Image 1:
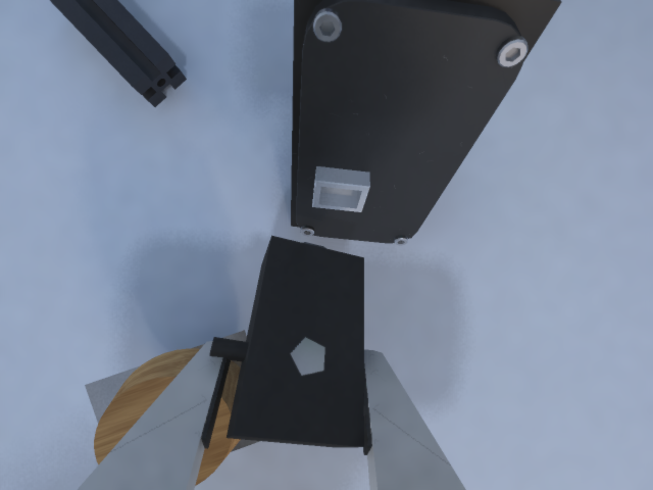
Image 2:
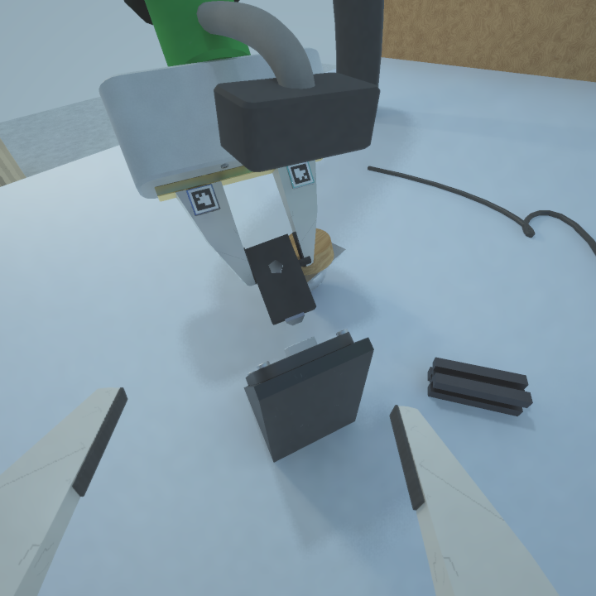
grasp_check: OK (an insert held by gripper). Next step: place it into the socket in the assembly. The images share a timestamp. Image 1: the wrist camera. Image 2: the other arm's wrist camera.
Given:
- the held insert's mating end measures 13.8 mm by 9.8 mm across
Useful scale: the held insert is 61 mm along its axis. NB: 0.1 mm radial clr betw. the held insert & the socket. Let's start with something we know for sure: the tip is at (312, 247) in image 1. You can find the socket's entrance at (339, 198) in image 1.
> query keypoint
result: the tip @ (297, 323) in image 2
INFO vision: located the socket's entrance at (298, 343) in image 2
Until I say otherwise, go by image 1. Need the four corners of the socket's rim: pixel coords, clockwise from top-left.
(321, 186), (362, 190), (356, 208), (318, 204)
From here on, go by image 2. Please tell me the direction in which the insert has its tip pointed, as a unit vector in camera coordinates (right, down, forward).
[0.36, 0.92, -0.14]
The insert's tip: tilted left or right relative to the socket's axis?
Left
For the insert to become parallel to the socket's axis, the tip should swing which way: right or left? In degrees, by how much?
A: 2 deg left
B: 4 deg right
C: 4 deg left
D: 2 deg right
D
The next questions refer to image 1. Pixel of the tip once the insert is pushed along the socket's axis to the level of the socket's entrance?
(315, 217)
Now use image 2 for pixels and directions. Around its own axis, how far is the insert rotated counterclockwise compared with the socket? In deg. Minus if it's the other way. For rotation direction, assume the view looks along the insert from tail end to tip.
-13
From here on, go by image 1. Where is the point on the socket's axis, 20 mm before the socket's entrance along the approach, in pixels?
(337, 246)
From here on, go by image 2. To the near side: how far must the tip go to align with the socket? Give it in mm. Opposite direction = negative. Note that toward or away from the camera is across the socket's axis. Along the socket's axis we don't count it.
15
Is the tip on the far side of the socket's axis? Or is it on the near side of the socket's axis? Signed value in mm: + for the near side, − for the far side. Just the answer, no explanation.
-15
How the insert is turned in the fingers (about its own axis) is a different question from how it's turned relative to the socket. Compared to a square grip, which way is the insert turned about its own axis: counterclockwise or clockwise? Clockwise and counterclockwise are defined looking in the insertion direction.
Clockwise
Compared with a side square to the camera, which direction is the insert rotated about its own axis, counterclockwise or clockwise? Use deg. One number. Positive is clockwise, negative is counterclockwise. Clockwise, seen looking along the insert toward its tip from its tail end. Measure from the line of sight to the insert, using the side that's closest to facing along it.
-2
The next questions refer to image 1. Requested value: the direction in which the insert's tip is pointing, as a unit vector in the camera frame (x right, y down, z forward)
[0.06, -0.83, 0.55]
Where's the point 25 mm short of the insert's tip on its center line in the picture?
(305, 311)
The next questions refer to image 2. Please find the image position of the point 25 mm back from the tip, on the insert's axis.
(284, 291)
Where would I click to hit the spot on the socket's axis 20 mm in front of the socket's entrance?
(286, 314)
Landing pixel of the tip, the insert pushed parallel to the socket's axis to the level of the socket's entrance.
(304, 341)
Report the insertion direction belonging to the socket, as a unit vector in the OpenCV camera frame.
[0.38, 0.91, -0.18]
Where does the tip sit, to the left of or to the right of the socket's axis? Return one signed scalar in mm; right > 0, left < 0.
4
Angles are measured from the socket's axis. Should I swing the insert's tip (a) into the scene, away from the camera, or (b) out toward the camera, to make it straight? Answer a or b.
b
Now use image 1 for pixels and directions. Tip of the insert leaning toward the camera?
No
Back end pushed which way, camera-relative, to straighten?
Away from the camera.
